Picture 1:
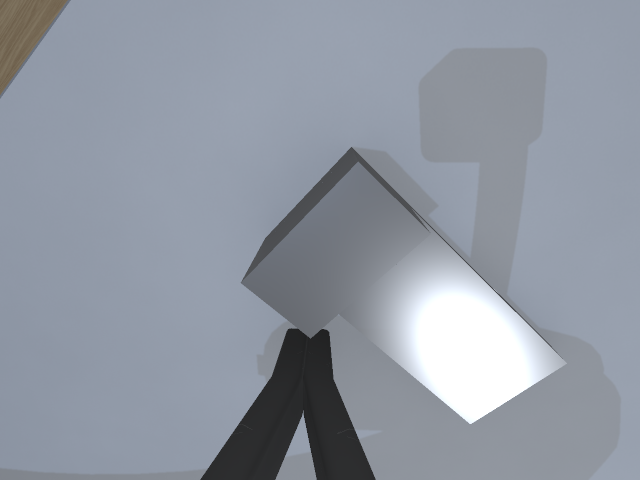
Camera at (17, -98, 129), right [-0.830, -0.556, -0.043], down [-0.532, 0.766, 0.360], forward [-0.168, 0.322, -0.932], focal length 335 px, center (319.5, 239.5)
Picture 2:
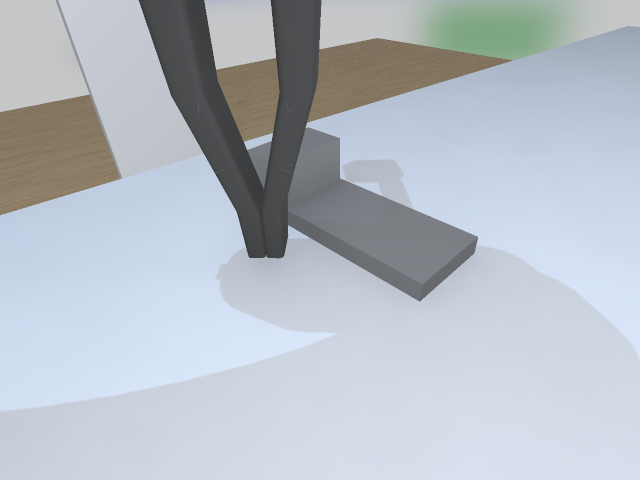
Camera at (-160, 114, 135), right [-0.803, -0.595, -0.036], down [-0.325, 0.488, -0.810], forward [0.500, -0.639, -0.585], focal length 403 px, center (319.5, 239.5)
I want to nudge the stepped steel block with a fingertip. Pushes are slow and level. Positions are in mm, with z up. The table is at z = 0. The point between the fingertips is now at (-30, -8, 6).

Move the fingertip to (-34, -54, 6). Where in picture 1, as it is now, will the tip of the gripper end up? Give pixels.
(378, 280)

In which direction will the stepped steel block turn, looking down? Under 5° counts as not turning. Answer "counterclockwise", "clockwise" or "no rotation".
no rotation

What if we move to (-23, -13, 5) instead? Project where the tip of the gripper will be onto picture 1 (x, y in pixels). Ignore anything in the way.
(300, 334)

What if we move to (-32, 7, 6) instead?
(294, 371)

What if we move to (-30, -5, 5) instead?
(305, 351)
